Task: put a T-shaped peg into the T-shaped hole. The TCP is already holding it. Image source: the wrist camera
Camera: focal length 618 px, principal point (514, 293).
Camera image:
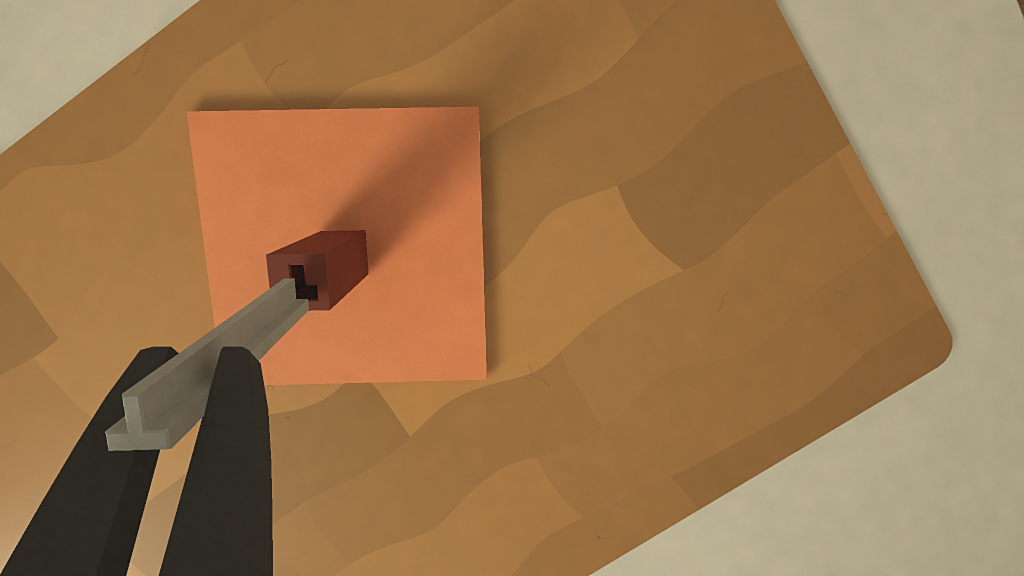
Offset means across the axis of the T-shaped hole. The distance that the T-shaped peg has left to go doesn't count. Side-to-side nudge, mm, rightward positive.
1 mm
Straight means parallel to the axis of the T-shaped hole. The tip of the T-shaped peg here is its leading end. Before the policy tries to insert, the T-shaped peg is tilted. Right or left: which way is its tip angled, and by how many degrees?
Left, 2 degrees
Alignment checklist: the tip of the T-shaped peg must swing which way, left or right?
right
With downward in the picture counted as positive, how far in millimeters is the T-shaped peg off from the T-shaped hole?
+3 mm
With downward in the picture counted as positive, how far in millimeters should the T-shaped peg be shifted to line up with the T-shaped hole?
-3 mm
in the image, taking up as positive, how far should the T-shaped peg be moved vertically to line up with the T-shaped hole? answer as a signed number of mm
+3 mm
